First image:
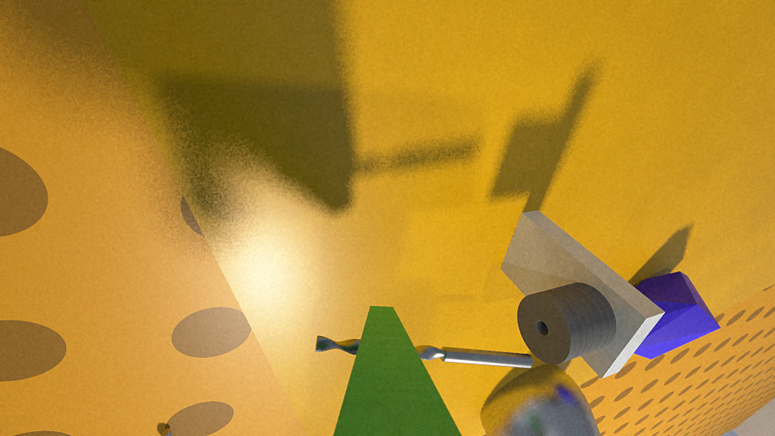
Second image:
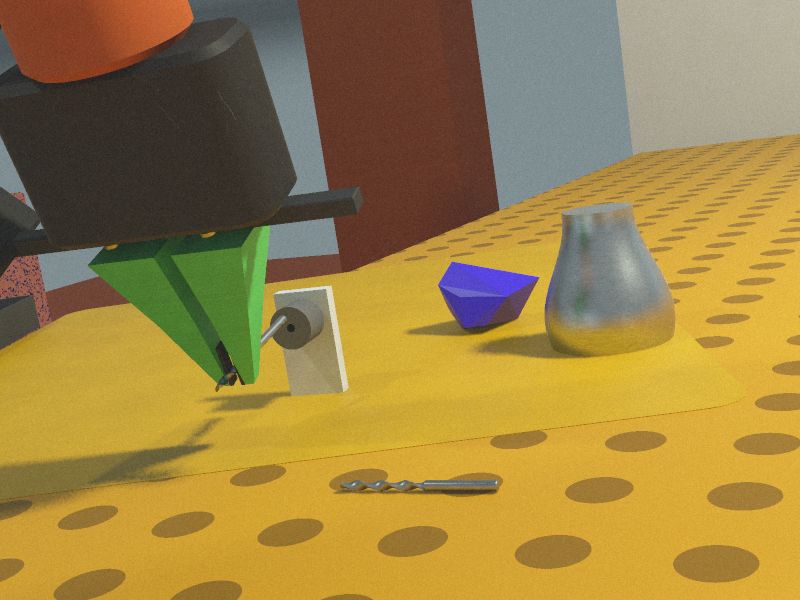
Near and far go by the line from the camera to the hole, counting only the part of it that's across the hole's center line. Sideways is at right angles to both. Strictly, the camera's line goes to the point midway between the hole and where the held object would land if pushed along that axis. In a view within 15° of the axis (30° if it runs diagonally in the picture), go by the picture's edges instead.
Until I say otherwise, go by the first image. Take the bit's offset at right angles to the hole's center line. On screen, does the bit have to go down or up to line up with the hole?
Up
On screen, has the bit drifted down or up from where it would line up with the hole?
Down
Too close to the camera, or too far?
Too close.
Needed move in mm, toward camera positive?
-1.3 mm
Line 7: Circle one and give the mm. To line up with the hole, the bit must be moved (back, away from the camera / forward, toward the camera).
Back, away from the camera, 1.3 mm
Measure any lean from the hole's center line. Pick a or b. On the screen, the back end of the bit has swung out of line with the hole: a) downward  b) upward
b
